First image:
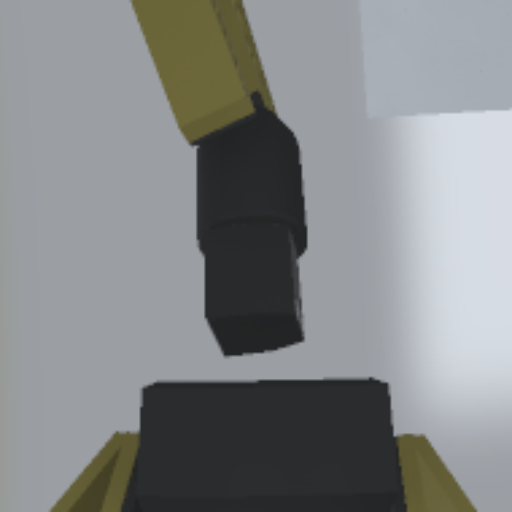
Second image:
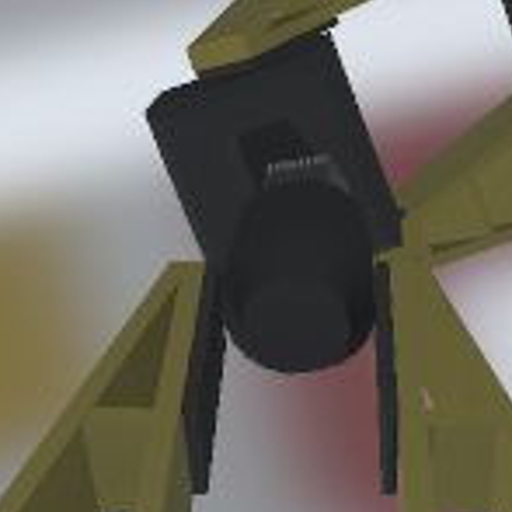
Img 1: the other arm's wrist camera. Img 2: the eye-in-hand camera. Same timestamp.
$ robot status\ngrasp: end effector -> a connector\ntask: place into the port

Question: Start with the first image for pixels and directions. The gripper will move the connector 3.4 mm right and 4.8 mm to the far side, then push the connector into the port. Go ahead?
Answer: No. Swing the connector's back end 2° right, pivoting on its leading end. Roll it 9° counterclockwise, as seen from its back end. Then make that move, and guide it straight in.
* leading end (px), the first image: (257, 333)
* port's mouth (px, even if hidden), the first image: (281, 415)
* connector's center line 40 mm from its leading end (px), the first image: (248, 138)
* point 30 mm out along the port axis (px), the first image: (277, 253)
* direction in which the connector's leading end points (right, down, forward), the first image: [0.08, 0.76, -0.64]
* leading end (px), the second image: (306, 202)
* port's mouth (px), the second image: (272, 169)
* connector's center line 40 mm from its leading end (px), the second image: (296, 317)
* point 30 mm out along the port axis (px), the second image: (256, 231)
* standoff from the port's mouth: 11.8 mm
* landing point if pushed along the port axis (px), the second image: (310, 179)
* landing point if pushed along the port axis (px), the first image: (258, 403)
